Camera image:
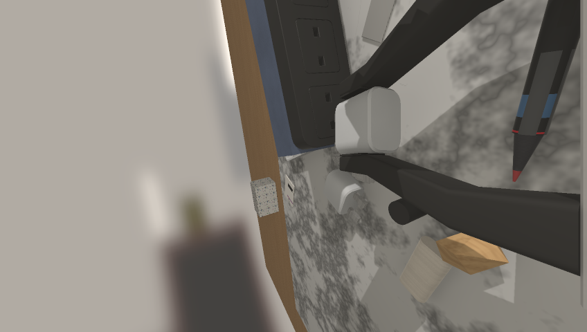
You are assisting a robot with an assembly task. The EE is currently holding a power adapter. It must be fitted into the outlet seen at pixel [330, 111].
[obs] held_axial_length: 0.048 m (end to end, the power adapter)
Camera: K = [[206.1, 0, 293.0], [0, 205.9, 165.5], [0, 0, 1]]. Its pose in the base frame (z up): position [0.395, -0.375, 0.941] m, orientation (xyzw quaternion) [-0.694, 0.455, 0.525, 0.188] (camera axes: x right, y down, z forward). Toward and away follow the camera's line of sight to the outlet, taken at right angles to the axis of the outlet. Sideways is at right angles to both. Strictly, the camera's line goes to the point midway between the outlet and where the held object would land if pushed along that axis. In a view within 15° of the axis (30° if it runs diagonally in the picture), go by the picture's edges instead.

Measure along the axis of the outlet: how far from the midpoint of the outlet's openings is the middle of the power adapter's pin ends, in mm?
7 mm

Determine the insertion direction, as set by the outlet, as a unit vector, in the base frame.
[-0.53, 0.85, 0.00]

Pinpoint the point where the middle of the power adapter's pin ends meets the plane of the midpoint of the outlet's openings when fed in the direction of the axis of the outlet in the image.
[331, 133]

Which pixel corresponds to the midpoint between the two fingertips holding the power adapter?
[351, 127]

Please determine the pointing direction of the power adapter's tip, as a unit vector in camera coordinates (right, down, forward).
[-0.39, 0.00, 0.92]

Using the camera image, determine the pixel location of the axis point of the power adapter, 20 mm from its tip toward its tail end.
[353, 128]

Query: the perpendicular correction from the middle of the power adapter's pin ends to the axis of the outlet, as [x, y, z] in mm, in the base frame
[15.2, 9.4, -3.3]

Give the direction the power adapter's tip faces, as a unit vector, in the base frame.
[-0.53, 0.85, 0.00]

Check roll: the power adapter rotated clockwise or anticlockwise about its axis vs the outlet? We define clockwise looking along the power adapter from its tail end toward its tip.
clockwise

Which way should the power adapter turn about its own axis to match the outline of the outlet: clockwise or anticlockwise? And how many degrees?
12.5 deg anticlockwise

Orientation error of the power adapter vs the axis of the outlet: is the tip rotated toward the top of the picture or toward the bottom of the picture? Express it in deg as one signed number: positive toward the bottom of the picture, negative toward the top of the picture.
0.0

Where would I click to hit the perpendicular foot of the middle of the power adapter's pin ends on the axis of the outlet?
[335, 108]

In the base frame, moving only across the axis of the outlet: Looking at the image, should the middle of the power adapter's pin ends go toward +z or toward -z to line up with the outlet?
-z

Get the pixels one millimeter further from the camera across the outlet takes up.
1.0

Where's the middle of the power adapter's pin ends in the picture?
[336, 132]

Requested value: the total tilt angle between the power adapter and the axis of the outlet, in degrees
0.0
